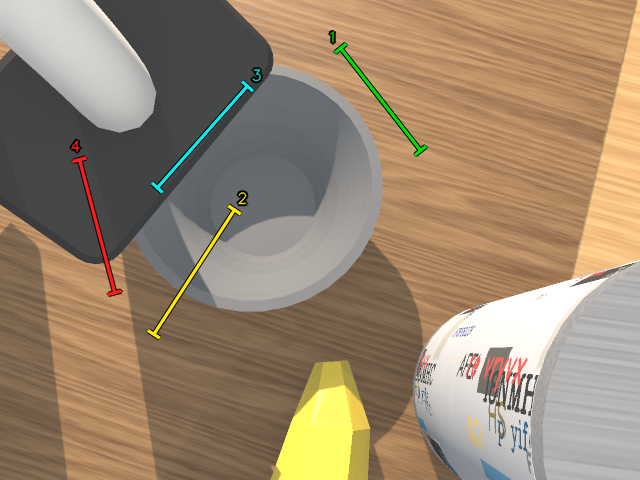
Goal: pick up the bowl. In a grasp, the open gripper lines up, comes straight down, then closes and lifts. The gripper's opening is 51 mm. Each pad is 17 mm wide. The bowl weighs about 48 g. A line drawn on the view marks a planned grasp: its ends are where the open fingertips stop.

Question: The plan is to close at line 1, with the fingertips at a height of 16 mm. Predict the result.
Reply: The fingers miss it, and close on air.
